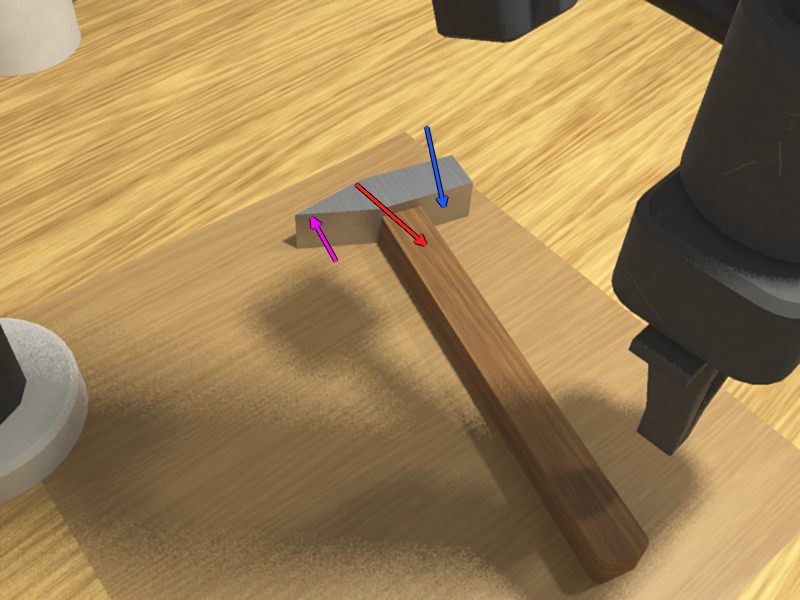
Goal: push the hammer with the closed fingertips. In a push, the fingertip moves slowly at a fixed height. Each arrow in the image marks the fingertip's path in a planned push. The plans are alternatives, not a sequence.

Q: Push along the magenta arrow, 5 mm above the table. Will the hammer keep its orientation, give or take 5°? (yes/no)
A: no

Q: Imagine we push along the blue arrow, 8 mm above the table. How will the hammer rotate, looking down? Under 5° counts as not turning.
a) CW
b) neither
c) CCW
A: a
